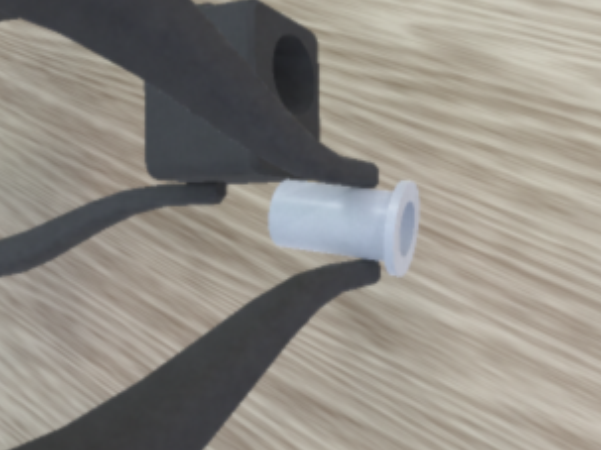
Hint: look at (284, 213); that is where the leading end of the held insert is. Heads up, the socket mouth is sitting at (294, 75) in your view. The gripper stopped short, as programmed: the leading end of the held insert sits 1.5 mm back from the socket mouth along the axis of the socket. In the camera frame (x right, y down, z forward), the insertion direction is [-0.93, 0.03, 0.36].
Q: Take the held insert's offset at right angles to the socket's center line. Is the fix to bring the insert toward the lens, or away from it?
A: Away from the lens, 13.2 mm.
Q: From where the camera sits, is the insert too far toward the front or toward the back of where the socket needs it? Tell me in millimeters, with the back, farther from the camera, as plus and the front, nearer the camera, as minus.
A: -13.2 mm
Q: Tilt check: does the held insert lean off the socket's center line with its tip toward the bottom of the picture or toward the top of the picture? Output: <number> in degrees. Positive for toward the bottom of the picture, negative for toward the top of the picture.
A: -9
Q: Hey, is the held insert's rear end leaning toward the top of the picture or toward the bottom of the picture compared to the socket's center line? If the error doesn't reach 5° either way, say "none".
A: down
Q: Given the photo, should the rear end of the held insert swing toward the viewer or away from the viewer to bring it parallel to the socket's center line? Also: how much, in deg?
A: toward, 5°
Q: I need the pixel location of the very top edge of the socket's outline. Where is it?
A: (290, 33)
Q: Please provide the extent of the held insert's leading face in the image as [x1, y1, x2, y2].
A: [268, 179, 299, 246]
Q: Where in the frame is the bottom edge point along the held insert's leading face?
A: (283, 245)
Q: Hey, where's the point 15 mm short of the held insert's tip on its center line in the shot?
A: (346, 221)
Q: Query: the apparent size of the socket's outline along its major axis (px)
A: 83 px
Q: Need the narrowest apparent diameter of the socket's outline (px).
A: 40 px
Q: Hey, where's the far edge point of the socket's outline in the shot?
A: (314, 77)
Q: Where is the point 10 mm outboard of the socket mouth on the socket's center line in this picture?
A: (331, 70)
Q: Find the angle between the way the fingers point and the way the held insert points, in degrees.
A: 96°
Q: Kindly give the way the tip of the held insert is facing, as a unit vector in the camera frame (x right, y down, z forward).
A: [-0.96, -0.12, 0.27]
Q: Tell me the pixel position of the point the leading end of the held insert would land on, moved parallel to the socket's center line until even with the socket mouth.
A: (279, 213)
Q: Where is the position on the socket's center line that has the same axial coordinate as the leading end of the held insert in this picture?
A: (300, 74)
